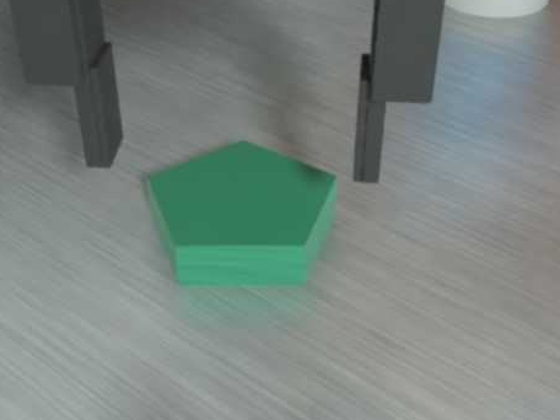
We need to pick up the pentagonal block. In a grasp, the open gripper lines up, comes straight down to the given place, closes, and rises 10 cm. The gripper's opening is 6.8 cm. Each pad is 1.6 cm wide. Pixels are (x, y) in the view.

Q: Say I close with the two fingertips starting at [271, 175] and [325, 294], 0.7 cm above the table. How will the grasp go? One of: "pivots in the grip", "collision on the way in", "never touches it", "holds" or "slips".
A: collision on the way in
